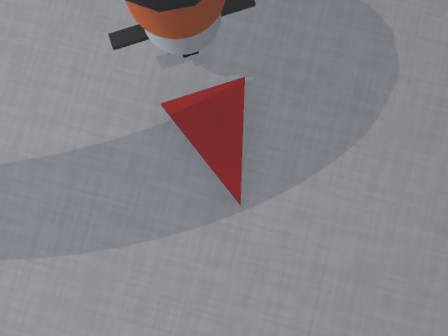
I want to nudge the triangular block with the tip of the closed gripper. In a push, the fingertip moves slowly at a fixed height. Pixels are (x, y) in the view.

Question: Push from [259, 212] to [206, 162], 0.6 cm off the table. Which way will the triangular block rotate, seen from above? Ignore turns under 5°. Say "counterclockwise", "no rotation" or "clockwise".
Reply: clockwise
